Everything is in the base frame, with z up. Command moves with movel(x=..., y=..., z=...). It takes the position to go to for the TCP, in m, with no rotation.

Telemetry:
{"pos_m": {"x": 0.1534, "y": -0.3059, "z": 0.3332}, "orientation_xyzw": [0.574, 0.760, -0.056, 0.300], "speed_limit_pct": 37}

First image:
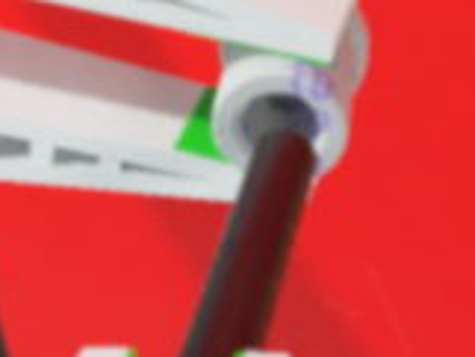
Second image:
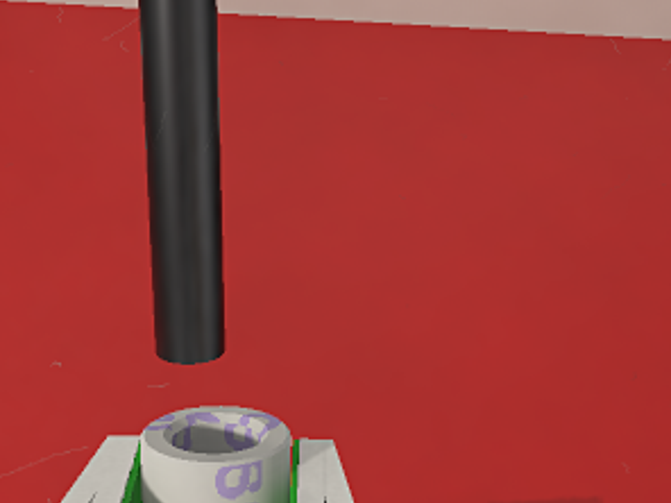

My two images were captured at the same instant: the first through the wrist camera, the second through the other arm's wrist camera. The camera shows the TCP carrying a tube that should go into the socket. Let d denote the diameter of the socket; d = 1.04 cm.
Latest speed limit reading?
37%
